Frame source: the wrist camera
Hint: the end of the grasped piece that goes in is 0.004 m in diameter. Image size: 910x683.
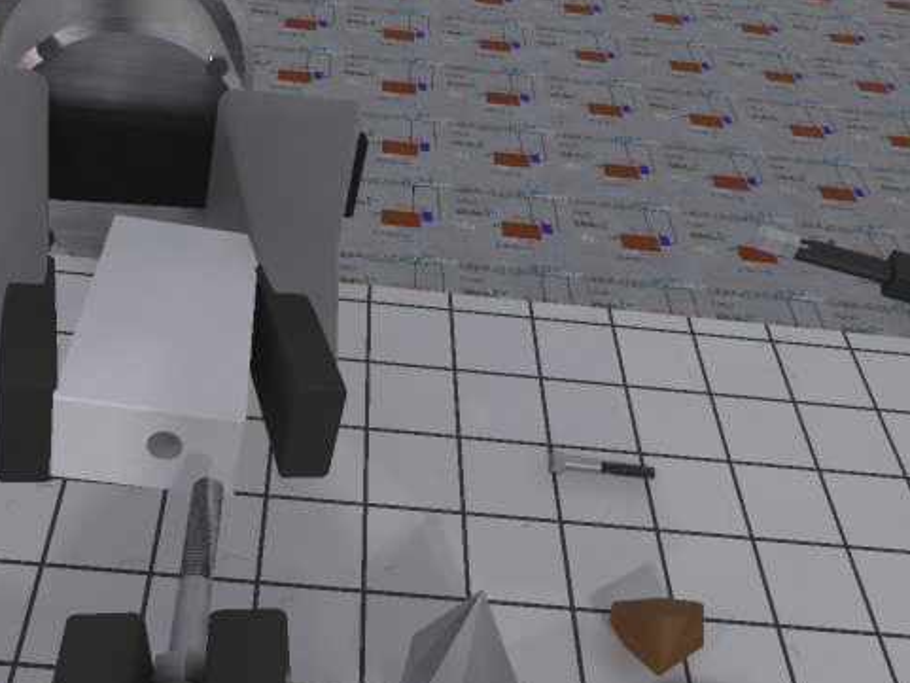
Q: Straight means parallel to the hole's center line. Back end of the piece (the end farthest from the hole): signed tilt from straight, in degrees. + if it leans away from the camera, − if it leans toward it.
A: 2°
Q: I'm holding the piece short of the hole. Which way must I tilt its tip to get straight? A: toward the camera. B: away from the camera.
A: B
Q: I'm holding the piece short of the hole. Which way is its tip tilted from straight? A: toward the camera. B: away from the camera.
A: A
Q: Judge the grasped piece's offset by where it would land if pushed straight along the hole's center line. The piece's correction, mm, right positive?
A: -6.4 mm
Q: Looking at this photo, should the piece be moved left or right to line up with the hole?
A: It should be moved left.
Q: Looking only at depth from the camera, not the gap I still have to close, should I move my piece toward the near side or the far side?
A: Toward the far side.
